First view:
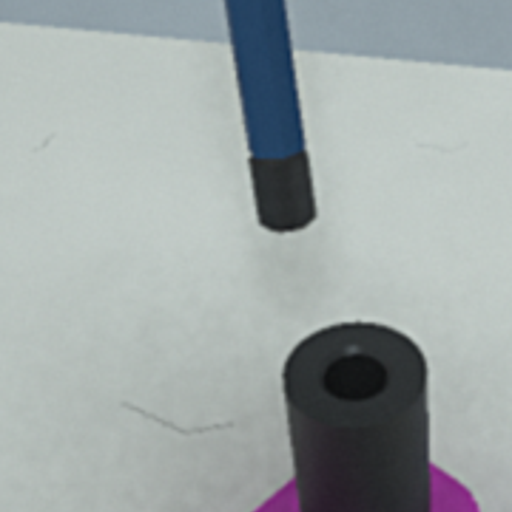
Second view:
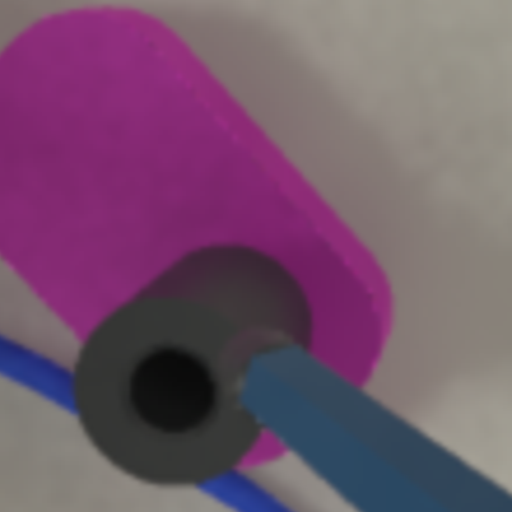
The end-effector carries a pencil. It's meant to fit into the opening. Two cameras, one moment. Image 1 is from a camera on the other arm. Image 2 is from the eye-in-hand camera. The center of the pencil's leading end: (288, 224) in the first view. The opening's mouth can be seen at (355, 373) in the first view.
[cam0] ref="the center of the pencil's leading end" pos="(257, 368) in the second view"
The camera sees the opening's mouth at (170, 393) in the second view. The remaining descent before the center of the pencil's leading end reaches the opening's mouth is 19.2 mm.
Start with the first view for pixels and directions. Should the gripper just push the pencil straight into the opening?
No. Swing the pencil's rear end 3° right and 21° towards the camera, pivoting on its leading end. Shift the pencil 7 mm right and 13 mm towards the camera. Then push it straight in.
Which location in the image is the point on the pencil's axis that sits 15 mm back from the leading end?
(273, 124)
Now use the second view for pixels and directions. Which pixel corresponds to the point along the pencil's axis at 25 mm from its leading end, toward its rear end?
(319, 418)
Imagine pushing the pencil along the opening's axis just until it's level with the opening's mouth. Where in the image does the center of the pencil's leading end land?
(285, 330)
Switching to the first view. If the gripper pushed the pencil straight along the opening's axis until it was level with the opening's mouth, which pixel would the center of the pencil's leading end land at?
(299, 317)
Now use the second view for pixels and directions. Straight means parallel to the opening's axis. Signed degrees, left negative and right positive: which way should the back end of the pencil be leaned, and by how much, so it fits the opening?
-21°
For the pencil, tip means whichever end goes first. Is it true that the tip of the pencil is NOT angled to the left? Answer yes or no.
no
